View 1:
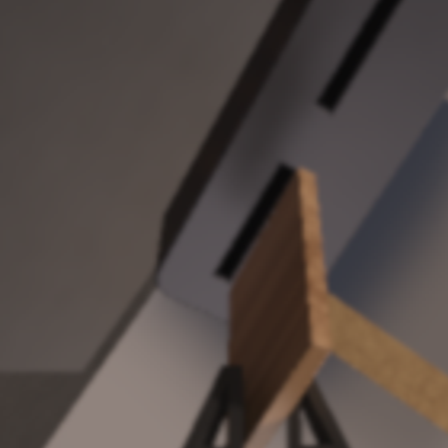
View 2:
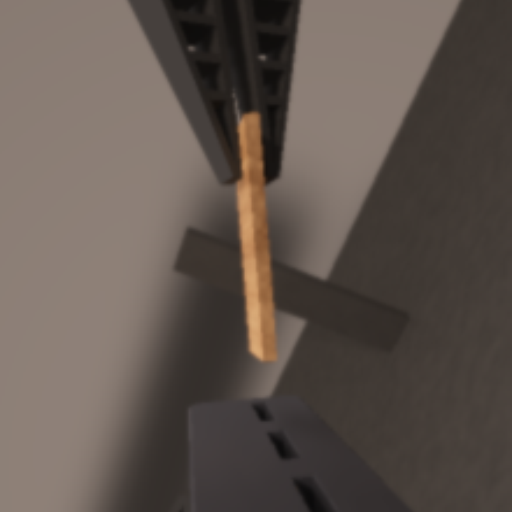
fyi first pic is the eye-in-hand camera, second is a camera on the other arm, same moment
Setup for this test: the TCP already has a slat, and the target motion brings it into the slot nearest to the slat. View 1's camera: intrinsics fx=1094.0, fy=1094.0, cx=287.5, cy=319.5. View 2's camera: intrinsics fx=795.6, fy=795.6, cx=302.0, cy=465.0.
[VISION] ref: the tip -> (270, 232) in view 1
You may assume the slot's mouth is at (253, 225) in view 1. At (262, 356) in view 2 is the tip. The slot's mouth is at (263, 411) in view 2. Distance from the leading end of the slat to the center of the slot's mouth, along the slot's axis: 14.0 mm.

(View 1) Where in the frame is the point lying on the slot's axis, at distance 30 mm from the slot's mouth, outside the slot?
(253, 316)
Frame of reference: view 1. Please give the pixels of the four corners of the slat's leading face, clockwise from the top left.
(299, 167), (314, 174), (244, 293), (229, 287)
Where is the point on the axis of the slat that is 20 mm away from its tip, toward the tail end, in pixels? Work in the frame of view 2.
(256, 266)
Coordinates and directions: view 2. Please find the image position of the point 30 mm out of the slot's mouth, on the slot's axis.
(253, 285)
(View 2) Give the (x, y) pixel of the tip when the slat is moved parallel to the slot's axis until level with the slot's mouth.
(267, 415)
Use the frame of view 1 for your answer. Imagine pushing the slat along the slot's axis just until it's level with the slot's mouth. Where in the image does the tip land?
(269, 194)
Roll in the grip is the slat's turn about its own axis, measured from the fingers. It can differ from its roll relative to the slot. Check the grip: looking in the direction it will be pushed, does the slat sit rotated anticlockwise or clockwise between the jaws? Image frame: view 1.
It sits rotated clockwise between the jaws.
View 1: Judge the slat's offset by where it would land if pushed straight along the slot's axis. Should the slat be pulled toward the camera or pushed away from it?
pushed
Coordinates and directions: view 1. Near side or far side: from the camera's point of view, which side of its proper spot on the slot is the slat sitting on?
Near side
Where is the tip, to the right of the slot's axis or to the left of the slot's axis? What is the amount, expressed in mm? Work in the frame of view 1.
right, 3.1 mm
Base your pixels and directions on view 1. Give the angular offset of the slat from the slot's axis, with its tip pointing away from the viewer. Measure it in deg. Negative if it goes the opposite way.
0
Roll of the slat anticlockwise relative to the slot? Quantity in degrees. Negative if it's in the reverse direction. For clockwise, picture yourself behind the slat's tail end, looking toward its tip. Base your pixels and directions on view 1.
1
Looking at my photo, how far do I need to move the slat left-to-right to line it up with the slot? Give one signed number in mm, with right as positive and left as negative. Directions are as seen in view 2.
-0.9 mm
